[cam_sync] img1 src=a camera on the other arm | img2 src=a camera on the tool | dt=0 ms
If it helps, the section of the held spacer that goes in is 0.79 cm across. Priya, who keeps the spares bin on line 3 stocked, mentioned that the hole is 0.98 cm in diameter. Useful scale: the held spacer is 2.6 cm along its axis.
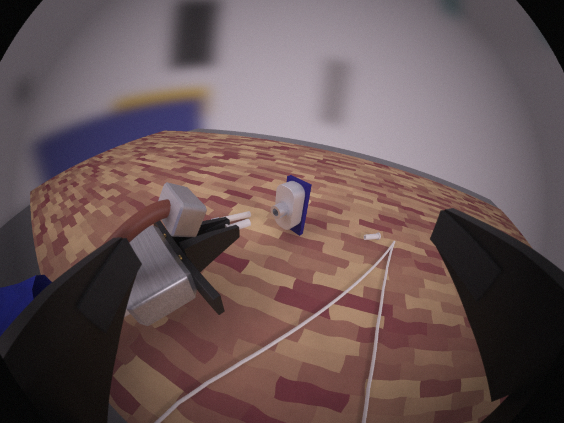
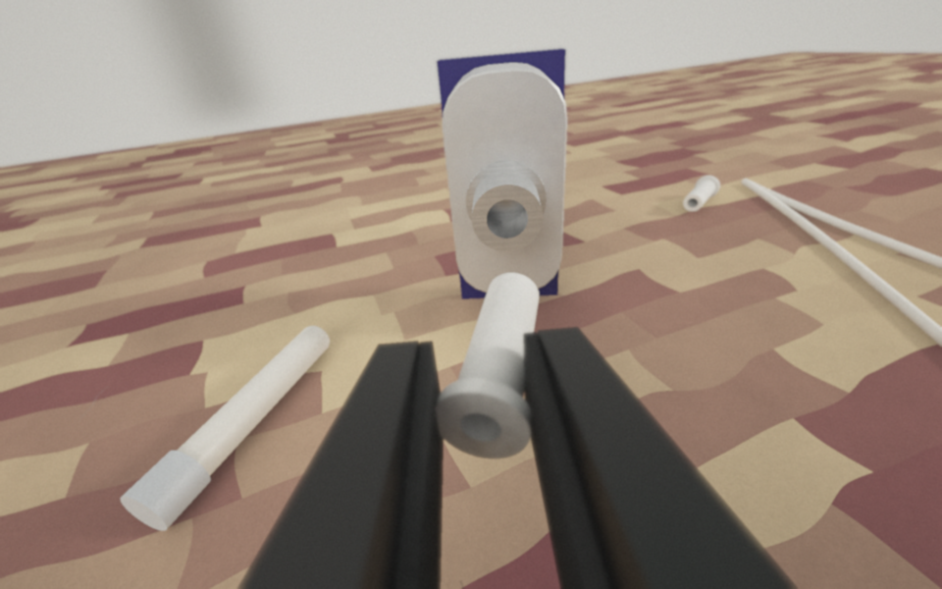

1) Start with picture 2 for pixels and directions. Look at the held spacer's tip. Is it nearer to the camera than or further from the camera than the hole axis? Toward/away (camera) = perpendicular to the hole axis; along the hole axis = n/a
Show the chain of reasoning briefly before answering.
Picture 2: tip at [513, 294], hole at [507, 219]
Picture 1: tip at [249, 222], hole at [275, 212]
Let g be the gap along the axis, d the offset away from picture 2's camera, and s the offset to the right in picture 2
s ≈ 0.1 mm
In picture 2 it looks 11.6 mm out along the axis: 0.38 g + 0.92 d = 11.6
In picture 1 it looks 29.6 mm out along the axis: 0.81 g + 0.39 d - 0.44 s = 29.6
Solving: g = 38.1 mm, d = -3.1 mm
Final answer: Nearer

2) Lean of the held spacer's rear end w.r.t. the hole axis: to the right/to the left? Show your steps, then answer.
Tip at [513, 294]
20 mm back along its center line: [490, 388]
If it were straight, that would be at [520, 386]
The difference has a component of 30.5 px to the left
At about 8.53 px/mm, that's 30.5 / 8.53 = 3.6 mm
Its rear end leans asin(3.6 / 20) = 10° that way, so its tip points to the right
Final answer: Left
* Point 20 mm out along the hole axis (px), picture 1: [262, 218]
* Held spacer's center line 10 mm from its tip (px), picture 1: [240, 225]
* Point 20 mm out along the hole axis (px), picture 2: [510, 258]
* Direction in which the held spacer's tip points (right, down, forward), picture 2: [0.22, -0.55, 0.80]
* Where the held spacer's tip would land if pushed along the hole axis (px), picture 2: [506, 206]
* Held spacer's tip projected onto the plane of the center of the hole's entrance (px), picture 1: [275, 210]

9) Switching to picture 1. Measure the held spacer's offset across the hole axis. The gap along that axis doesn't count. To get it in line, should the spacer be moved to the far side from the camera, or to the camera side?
To the far side from the camera, 2.1 mm.

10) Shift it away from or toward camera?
Away
